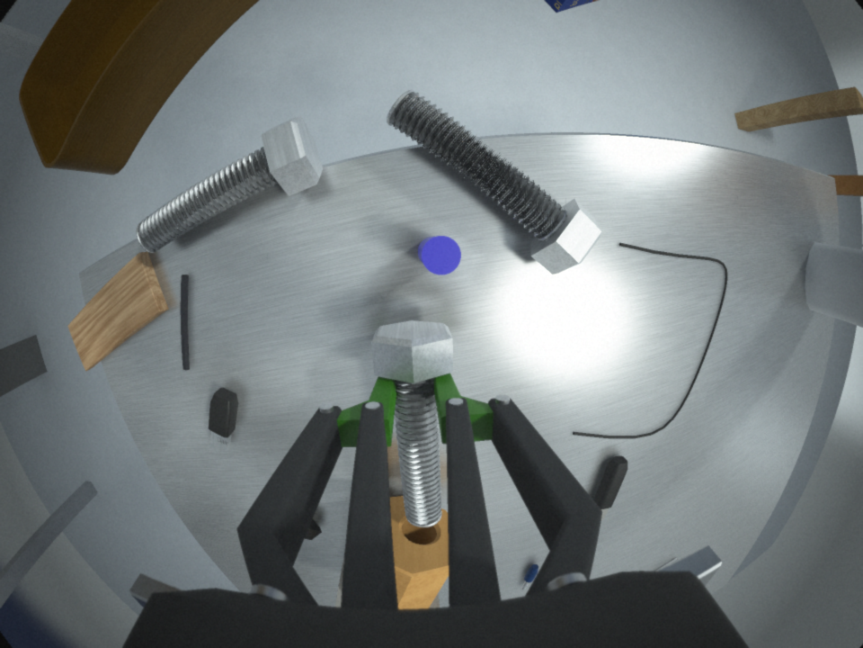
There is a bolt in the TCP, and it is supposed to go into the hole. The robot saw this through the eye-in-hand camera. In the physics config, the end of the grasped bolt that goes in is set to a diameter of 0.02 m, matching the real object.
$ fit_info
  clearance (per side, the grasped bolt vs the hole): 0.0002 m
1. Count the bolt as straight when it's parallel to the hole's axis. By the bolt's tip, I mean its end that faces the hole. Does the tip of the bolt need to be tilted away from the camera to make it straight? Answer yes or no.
no
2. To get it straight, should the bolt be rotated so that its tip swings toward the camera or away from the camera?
Toward the camera
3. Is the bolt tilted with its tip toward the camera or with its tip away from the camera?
It's tilted 5° with its tip away from the camera.
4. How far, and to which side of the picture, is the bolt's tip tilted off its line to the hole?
17° to the right
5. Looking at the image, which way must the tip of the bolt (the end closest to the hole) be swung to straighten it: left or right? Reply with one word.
left
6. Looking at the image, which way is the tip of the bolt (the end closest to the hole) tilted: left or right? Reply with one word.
right
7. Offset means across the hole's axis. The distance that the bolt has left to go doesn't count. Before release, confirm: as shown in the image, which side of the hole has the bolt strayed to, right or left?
Left
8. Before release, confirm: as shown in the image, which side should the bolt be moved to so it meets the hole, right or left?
Right
